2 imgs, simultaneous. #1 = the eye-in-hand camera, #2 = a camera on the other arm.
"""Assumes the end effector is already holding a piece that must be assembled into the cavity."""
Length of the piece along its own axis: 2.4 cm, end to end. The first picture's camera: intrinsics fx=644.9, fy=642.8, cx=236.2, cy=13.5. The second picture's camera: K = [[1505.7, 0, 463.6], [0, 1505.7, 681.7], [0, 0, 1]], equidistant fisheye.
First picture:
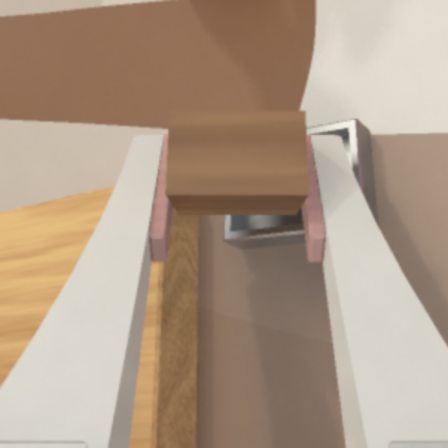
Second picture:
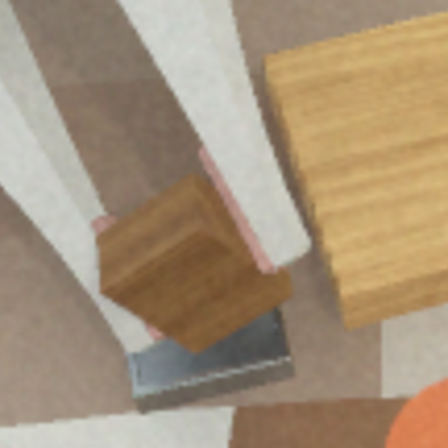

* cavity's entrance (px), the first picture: (289, 179)
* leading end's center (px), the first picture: (237, 179)
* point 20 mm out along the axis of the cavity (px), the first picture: (234, 144)
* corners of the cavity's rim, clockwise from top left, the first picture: (232, 148), (349, 127), (355, 217), (230, 231)
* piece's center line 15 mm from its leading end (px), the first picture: (237, 163)
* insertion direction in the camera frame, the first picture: [0.50, 0.48, 0.72]
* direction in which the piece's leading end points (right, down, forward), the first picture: [0.00, 0.41, 0.91]
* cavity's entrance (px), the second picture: (201, 329)
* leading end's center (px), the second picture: (239, 297)
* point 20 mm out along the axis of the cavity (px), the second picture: (184, 268)
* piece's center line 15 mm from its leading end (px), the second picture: (182, 257)
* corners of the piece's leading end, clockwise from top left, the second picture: (188, 298), (283, 240), (293, 296), (195, 354)
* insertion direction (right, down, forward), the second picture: [-0.01, 0.27, 0.96]
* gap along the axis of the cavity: 6 mm
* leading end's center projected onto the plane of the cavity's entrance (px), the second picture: (243, 315)
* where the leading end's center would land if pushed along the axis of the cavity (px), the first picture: (253, 188)

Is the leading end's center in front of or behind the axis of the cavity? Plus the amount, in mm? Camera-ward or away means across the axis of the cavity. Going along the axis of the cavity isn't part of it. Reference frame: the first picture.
6 mm behind

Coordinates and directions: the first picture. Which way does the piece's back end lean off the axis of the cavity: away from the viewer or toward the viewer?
toward

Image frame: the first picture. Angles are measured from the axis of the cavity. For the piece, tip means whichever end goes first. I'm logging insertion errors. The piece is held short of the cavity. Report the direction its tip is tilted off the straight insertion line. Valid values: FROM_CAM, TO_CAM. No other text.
FROM_CAM

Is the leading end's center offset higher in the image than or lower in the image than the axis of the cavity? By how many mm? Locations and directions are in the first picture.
5 mm lower

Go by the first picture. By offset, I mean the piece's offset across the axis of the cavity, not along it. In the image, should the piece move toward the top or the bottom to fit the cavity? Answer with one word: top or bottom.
top
